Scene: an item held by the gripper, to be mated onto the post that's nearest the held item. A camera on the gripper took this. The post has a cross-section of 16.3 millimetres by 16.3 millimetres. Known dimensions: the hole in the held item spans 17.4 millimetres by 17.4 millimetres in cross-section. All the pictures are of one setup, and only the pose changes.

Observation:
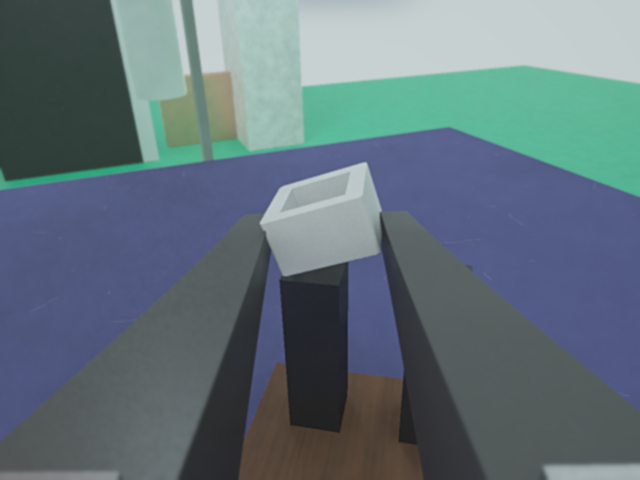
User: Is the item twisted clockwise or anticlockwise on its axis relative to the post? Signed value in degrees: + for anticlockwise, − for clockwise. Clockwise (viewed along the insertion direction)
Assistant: 5
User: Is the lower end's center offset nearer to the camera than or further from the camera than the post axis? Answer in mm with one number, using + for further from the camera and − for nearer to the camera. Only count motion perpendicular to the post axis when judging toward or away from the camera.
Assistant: 1
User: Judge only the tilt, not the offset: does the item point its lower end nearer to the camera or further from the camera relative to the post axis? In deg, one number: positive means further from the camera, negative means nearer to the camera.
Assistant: -3
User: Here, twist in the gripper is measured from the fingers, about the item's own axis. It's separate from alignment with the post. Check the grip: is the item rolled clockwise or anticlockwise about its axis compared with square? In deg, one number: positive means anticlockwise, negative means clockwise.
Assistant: -8

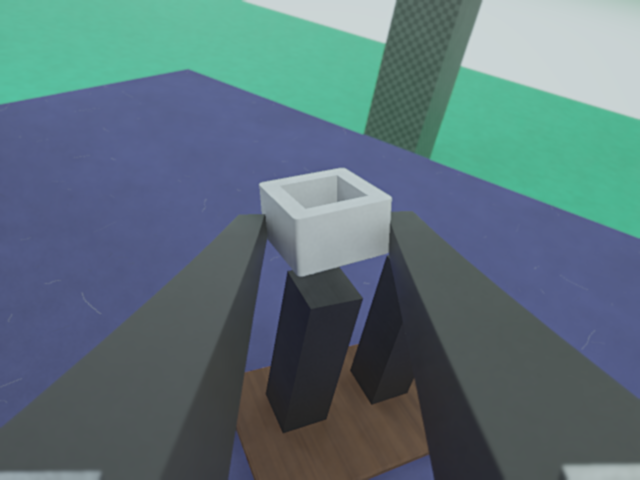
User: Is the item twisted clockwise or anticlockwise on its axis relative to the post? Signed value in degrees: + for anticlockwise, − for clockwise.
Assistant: -1
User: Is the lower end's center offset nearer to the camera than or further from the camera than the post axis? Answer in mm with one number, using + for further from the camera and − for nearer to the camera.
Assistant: 4
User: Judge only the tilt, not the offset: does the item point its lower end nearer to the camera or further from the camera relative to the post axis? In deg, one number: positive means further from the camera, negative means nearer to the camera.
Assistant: -5
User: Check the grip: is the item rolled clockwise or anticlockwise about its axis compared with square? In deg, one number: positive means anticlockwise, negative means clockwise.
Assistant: 26

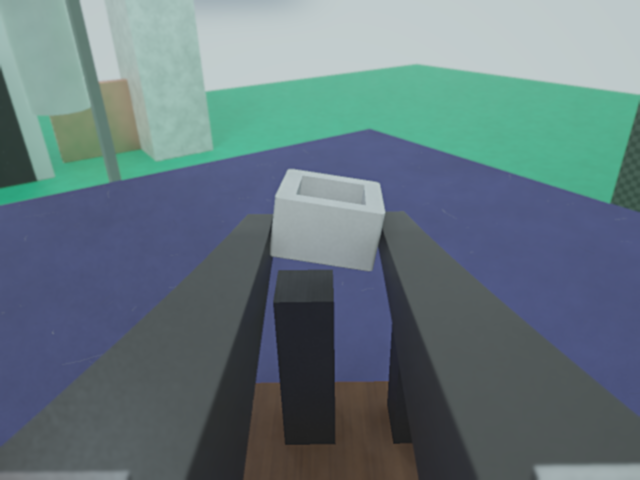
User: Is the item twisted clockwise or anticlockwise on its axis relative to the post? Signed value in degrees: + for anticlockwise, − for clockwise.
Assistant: -4
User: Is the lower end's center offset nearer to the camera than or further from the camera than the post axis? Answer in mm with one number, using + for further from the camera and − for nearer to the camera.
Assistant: 3
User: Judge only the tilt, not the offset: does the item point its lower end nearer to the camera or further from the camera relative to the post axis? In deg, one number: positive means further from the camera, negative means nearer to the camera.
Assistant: -4
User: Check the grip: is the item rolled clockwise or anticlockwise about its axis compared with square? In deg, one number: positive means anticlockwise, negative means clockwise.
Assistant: -3

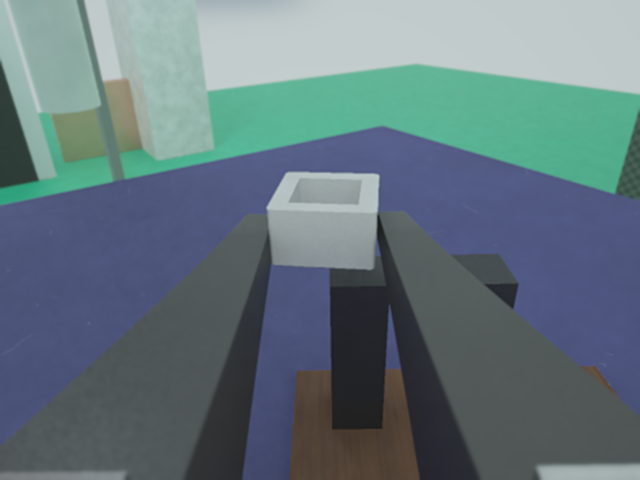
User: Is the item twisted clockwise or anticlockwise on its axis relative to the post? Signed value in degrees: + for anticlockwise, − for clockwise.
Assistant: -7
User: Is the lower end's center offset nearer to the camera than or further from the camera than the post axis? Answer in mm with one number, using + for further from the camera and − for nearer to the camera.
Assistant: -1
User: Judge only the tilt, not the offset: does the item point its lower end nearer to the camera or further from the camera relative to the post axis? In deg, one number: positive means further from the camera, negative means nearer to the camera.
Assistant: 0
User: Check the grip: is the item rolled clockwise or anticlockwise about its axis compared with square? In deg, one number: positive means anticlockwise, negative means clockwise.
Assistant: -7
